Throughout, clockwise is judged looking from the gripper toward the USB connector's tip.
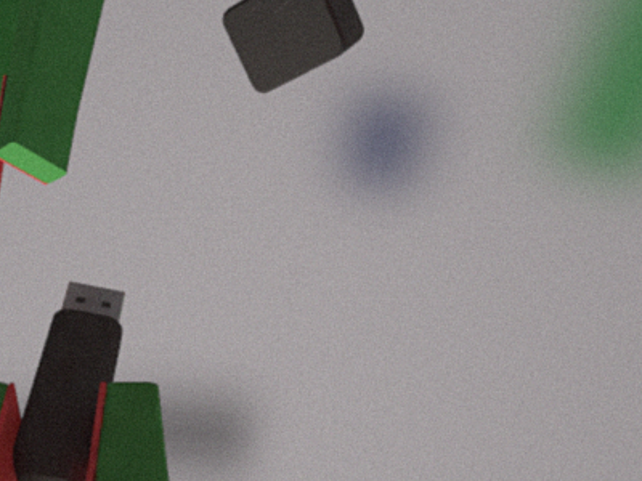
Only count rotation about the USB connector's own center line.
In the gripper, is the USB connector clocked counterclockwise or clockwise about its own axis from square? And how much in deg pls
clockwise, 11°
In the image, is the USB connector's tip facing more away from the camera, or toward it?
away
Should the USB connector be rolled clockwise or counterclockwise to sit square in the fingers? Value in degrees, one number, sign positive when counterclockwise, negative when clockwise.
11
